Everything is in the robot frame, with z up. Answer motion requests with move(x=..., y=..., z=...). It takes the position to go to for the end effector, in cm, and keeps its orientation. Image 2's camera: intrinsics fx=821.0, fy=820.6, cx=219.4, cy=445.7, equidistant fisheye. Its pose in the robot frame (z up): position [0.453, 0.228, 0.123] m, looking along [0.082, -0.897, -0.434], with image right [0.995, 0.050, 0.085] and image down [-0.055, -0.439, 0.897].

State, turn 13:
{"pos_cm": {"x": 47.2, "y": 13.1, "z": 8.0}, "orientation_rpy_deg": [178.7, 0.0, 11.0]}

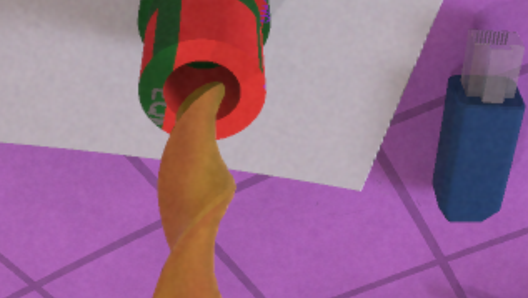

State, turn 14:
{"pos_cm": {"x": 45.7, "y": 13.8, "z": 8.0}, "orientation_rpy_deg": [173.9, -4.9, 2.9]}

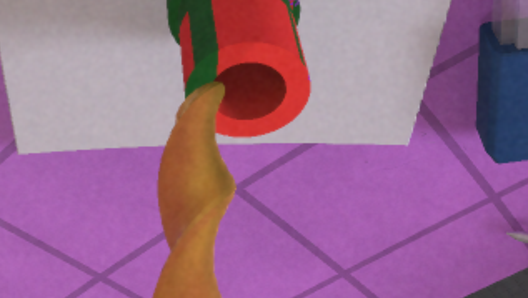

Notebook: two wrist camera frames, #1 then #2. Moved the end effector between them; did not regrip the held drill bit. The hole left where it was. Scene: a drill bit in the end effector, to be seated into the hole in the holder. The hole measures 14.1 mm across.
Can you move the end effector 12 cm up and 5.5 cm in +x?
move(x=51.2, y=13.8, z=20.0)
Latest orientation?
[173.9, -4.9, 2.9]
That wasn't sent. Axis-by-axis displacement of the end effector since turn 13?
{"x": -1.5, "y": 0.7, "z": 0.0}
